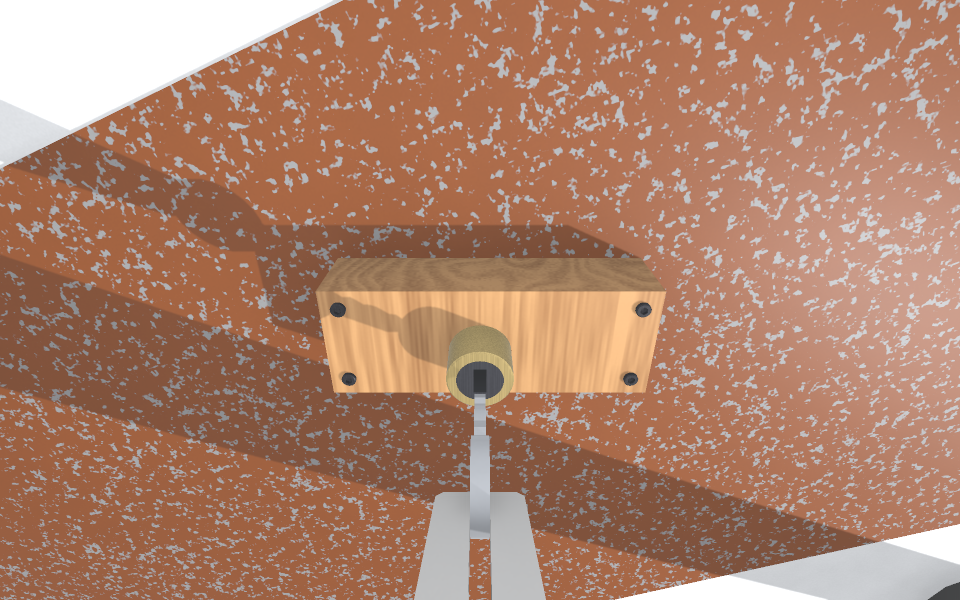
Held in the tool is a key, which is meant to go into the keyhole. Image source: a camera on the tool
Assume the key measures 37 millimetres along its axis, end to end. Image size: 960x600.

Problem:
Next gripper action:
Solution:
It's lined up and straight, so slide it straight in.
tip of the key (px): (479, 396)
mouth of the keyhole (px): (480, 380)
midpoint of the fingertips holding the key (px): (480, 498)
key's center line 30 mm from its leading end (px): (479, 494)
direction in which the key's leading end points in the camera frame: [0.00, -0.47, 0.88]
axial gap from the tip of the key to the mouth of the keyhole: 6.4 mm
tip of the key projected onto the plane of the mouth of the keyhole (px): (479, 381)
